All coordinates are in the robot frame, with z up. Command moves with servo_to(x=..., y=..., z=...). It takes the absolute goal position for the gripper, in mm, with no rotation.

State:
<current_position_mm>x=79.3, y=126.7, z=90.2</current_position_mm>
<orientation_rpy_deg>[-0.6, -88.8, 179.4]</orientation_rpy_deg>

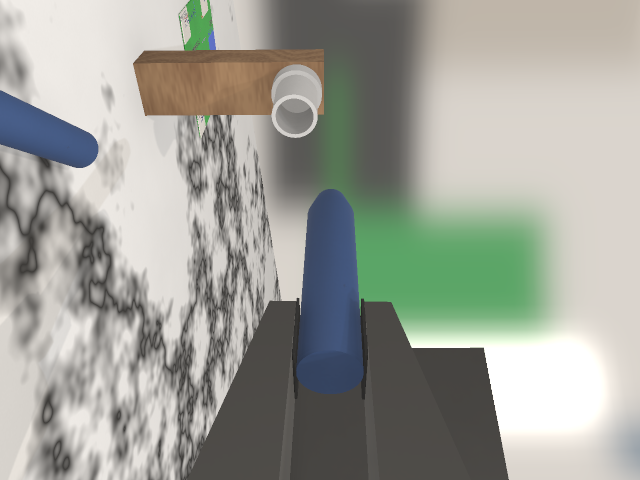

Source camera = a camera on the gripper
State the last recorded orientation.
[-0.6, -88.8, 179.4]
